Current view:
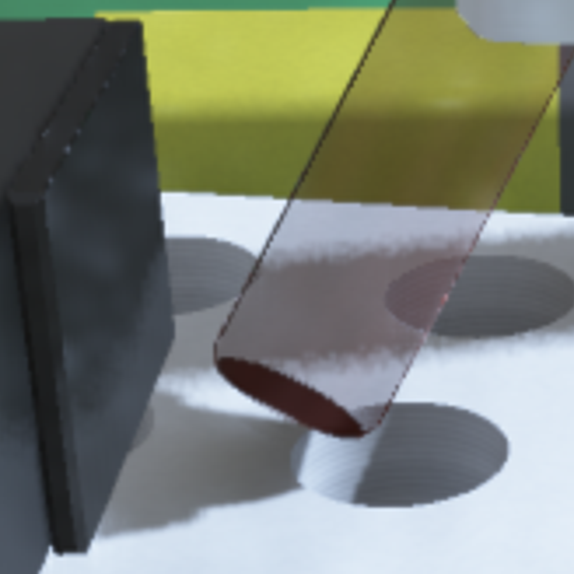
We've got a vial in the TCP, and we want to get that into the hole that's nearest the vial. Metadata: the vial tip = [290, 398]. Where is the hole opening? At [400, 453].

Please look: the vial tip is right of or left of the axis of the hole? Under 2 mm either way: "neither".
left
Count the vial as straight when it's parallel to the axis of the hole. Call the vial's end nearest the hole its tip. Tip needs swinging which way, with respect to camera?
Away from the camera.
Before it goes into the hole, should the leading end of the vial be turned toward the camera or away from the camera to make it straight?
away
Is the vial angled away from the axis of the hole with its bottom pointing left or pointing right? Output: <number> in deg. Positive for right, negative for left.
-30
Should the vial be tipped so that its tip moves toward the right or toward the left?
Its tip should move toward the right.
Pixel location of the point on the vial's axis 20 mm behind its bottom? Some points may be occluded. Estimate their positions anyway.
[449, 91]
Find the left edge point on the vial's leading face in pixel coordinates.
[214, 363]
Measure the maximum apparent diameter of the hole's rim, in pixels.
219 px
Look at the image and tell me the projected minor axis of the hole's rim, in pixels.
104 px
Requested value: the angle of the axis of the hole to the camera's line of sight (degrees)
61°
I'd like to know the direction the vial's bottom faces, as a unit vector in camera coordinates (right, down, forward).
[-0.47, 0.87, 0.11]
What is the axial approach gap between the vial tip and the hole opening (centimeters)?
0.39 cm
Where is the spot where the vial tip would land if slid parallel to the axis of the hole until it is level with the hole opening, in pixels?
[294, 457]
